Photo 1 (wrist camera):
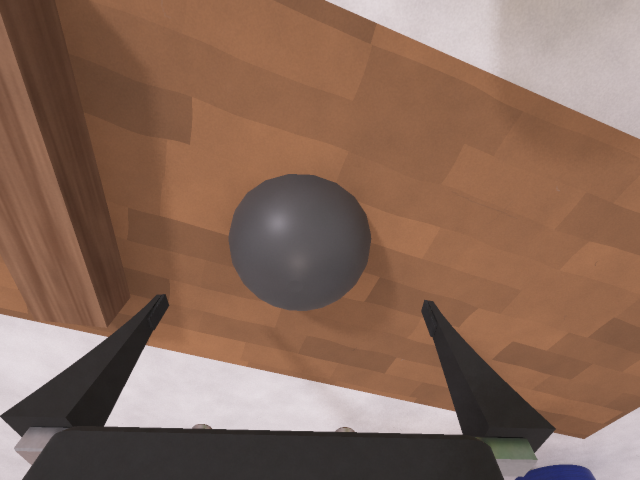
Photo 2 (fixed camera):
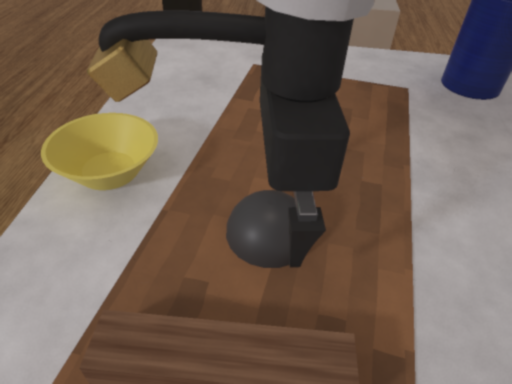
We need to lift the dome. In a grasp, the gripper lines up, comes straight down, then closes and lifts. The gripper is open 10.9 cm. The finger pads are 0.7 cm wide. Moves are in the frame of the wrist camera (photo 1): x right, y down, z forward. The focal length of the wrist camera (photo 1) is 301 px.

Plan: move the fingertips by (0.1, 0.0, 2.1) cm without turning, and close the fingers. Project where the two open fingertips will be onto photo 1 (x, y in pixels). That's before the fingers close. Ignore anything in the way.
(190, 291) and (410, 296)

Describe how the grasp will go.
It slips out of the fingers as they lift.
